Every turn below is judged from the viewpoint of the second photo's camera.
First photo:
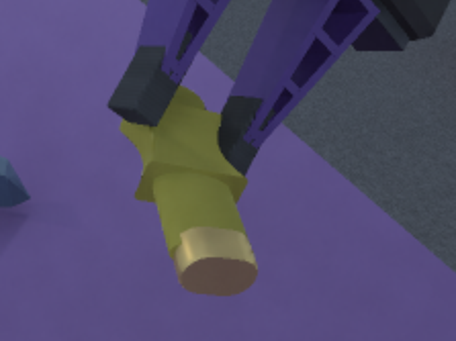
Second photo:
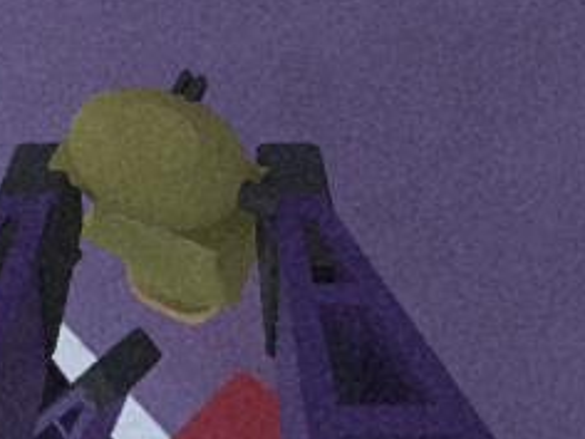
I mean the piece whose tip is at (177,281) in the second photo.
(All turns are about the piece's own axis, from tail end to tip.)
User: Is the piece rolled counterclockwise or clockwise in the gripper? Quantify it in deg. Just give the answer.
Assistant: Clockwise, 25.7°
